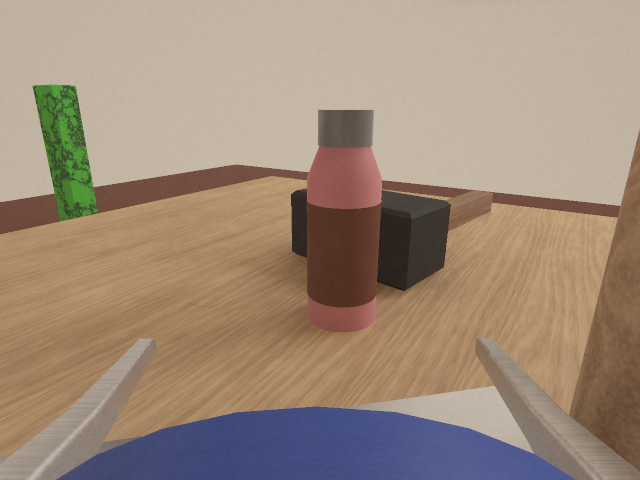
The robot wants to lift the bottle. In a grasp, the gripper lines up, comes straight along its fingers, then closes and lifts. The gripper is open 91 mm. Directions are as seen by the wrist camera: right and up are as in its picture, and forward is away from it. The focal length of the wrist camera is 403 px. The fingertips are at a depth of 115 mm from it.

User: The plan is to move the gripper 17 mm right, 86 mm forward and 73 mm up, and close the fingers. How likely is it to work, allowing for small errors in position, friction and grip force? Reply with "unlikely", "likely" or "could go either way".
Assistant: could go either way
